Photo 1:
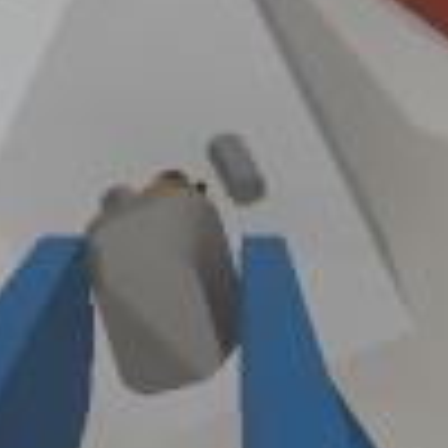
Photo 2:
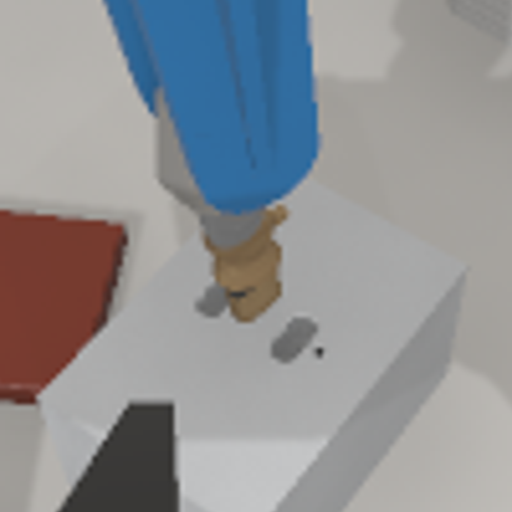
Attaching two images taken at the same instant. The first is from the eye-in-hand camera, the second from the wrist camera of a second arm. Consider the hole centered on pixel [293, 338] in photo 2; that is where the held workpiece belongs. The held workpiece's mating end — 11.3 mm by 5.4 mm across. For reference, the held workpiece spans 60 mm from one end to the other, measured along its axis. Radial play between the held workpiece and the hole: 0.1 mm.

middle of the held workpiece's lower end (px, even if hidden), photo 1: (177, 207)
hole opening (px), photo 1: (129, 222)
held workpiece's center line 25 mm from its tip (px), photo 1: (171, 246)
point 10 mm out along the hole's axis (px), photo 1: (122, 244)
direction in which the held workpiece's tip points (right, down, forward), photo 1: [0.00, -0.22, 0.98]
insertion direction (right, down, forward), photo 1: [0.03, -0.32, 0.95]
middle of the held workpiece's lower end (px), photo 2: (257, 303)
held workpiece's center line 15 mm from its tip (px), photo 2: (246, 258)
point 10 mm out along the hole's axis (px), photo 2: (293, 309)
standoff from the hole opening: 4.8 mm
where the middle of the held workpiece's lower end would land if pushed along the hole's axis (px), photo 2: (258, 317)
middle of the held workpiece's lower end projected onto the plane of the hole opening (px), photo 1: (179, 197)
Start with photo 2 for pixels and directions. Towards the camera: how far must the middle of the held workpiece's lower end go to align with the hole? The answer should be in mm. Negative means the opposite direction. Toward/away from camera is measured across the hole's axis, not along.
5.3
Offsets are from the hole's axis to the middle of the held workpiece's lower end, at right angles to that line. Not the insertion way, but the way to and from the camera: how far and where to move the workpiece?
5.3 mm closer to the camera
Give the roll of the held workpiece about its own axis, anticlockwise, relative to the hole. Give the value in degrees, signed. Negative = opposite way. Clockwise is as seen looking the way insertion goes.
-11
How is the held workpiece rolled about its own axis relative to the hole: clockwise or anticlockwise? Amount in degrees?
11° clockwise
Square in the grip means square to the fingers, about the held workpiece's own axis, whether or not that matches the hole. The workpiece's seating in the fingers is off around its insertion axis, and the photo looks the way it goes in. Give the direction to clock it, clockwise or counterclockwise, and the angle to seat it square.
clockwise, 16°
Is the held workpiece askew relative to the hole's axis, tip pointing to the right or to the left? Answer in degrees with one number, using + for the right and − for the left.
6
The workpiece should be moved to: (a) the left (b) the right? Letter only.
b
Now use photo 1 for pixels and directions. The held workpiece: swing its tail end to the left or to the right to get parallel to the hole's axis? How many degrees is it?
0°
